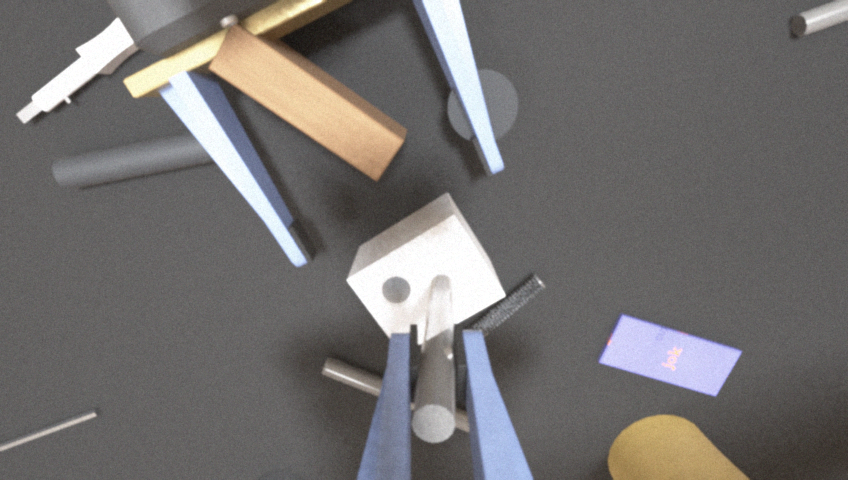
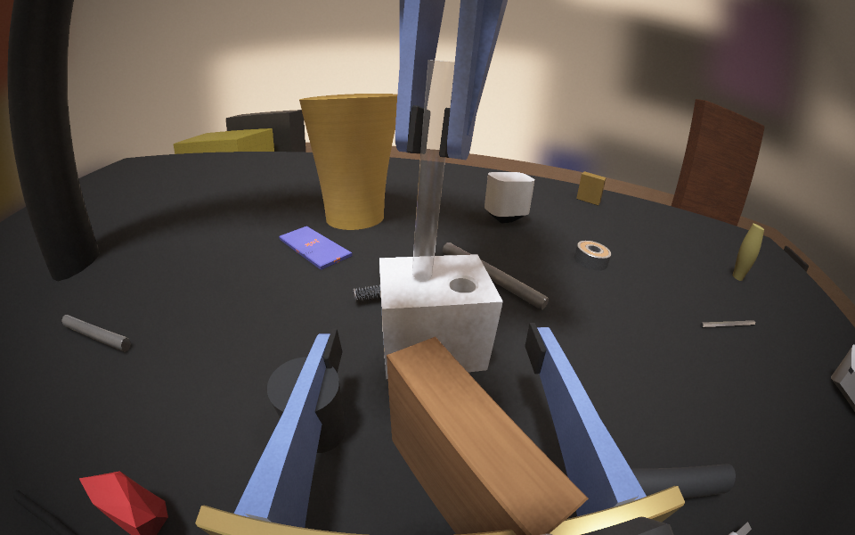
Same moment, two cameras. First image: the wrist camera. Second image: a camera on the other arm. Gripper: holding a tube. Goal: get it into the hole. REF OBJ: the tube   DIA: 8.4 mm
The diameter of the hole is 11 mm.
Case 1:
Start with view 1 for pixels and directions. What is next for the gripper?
Swing the tube's rear end 4° right and 3° to the far side, pivoting on its tip. Shift the tube 16.8 mm left and 3.2 mm to the far side. Then guide it straight in.
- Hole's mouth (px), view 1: [396, 291]
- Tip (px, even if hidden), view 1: [441, 283]
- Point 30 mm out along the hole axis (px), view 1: [392, 330]
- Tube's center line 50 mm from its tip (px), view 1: [438, 346]
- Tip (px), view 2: [422, 275]
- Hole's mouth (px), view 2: [462, 283]
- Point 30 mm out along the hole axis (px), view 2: [470, 215]
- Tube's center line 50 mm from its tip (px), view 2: [432, 157]
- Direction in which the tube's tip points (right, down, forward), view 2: [-0.08, 0.80, 0.59]
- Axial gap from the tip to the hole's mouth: 0.9 mm
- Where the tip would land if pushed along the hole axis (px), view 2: [421, 277]
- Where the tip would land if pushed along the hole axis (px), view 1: [441, 282]
